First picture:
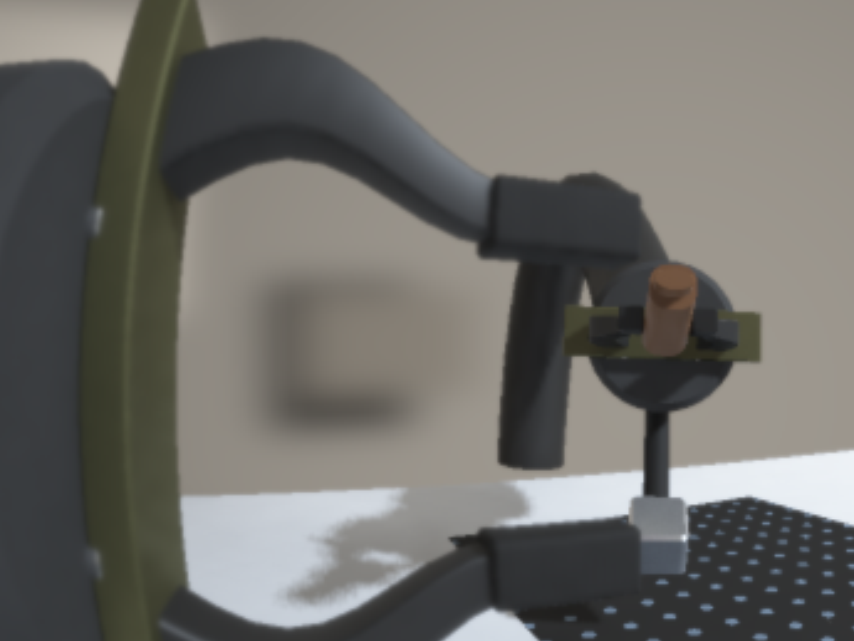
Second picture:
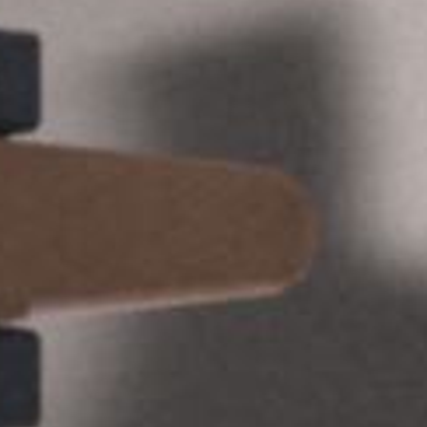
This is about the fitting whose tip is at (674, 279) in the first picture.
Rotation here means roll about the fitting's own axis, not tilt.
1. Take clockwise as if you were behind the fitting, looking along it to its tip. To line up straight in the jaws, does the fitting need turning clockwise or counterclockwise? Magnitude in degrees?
clockwise, 2 degrees
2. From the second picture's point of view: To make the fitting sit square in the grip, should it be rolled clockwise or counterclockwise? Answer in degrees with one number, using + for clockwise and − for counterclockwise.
2
